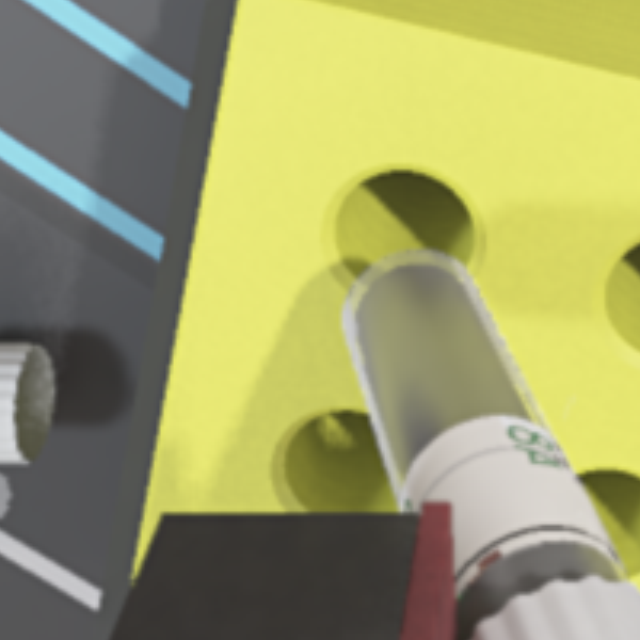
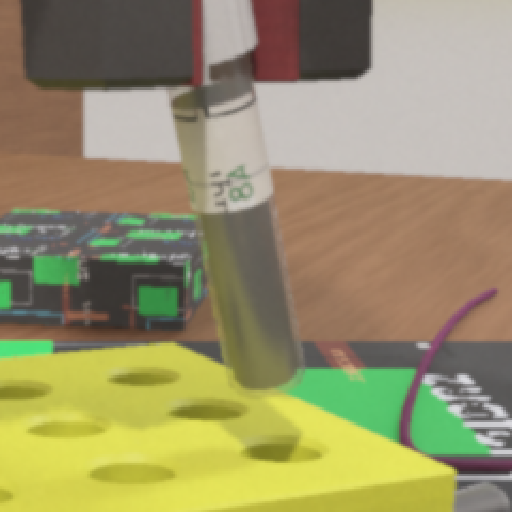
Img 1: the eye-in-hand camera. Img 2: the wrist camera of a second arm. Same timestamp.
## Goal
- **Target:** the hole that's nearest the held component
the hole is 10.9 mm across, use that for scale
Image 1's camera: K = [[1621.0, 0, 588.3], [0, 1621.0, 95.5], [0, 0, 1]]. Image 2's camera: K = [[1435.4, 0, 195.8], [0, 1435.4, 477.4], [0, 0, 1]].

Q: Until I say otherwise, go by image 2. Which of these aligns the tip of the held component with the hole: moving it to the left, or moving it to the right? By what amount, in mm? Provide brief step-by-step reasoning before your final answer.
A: Tip at (268,382), hole at (281,448)
Gap along the axis ≈ 8.9 mm
Pushed straight in, it lands at (265,448)
Its miss has a component of 15.3 px to the left
Scale that way ≈ 7.66 px/mm
Offset = 15.3 / 7.66 = 2.0 mm
So: right, 2.0 mm
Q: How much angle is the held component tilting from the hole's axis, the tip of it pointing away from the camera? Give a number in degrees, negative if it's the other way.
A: 13
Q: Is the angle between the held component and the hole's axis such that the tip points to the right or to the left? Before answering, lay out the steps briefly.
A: Tip at (268,382)
30 mm back along its center line: (224,158)
If it were straight, that would be at (276,143)
The difference has a component of 50.4 px to the left
At about 8.3 px/mm, that's 50.4 / 8.3 = 6.1 mm
Its back end leans asin(6.1 / 30) = 12° that way, so its tip points to the right
So: right
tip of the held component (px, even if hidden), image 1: (410,307)
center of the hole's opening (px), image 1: (403,240)
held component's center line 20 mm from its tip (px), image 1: (468,449)
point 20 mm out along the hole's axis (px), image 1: (364,367)
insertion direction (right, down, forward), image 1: [0.02, -0.33, 0.94]
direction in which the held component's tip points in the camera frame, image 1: [-0.28, -0.31, 0.91]
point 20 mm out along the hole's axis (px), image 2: (286,296)
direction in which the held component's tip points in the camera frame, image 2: [0.20, 0.85, 0.48]
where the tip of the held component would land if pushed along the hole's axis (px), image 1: (424,255)
